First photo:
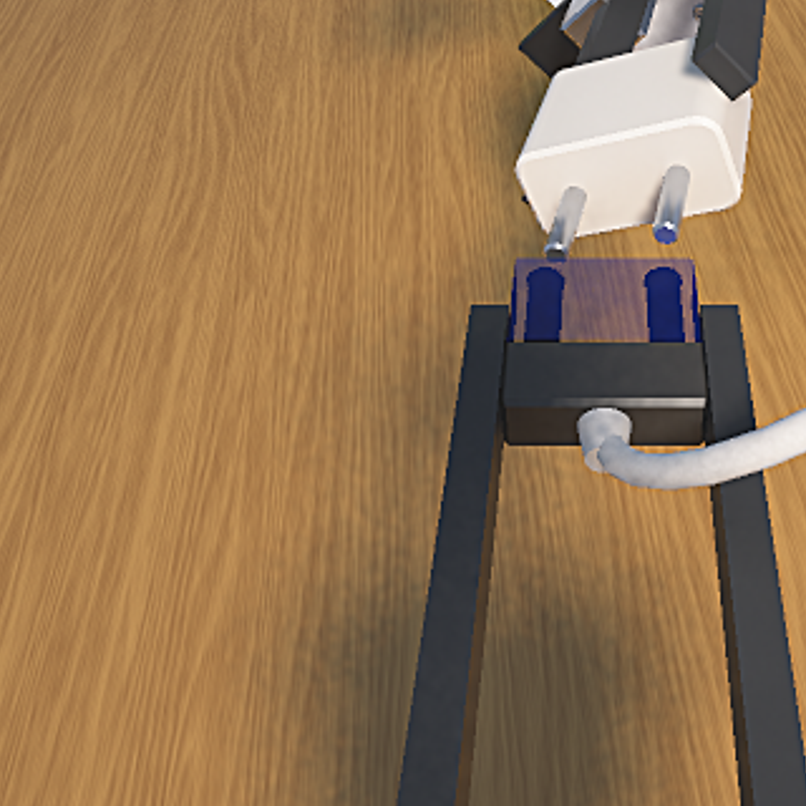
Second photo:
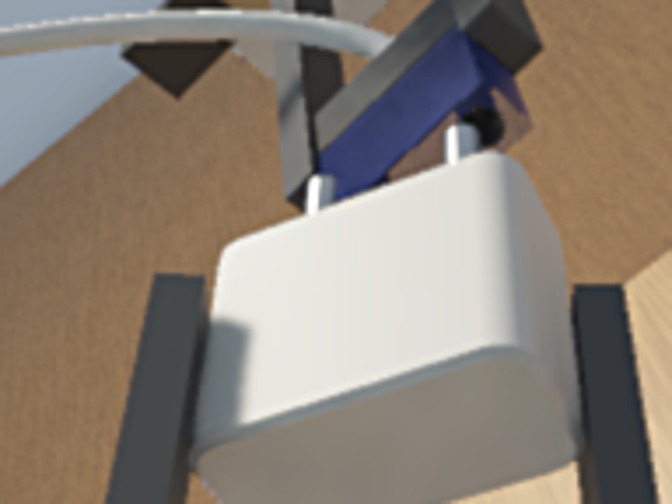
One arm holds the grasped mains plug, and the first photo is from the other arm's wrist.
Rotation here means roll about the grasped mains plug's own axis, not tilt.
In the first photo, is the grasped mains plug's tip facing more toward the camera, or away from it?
Toward

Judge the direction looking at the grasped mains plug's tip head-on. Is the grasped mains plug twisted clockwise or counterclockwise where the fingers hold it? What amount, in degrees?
26° clockwise

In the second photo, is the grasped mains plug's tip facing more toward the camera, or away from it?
Away

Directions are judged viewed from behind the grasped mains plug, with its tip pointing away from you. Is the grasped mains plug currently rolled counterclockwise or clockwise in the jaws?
Counterclockwise
